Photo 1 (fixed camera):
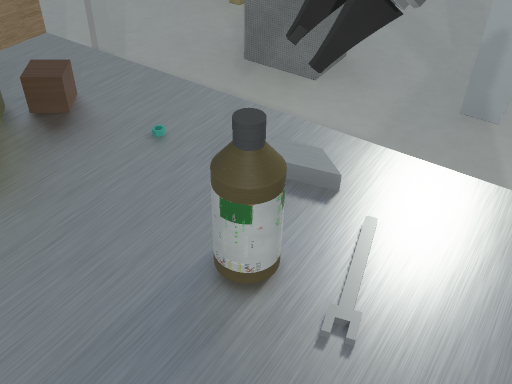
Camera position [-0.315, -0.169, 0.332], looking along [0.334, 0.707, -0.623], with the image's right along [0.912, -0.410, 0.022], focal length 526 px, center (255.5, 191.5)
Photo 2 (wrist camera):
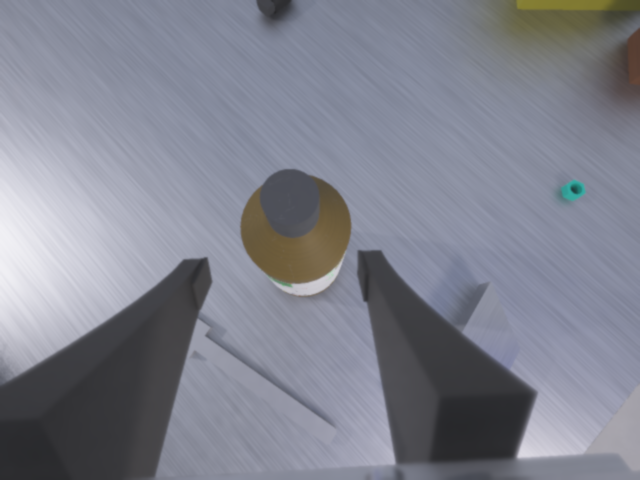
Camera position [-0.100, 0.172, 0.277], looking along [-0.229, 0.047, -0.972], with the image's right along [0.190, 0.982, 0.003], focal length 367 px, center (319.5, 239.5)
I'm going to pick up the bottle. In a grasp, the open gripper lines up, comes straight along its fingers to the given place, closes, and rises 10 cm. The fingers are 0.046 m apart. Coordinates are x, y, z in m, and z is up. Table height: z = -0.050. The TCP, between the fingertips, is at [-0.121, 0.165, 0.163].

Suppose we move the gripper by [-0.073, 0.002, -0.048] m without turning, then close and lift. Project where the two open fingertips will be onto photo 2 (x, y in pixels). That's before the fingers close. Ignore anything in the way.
[223, 137] and [318, 133]

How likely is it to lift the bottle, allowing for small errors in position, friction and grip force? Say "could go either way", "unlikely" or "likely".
unlikely

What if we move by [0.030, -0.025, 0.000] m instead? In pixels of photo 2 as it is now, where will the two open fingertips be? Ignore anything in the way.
[136, 386] and [294, 378]

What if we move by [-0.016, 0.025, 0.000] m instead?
[279, 206] and [420, 200]
